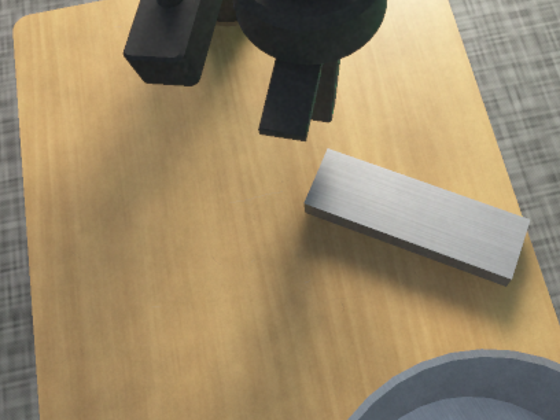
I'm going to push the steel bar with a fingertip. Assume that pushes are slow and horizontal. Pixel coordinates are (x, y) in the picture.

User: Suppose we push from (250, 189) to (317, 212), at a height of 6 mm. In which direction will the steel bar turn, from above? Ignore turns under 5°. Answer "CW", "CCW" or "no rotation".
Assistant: no rotation
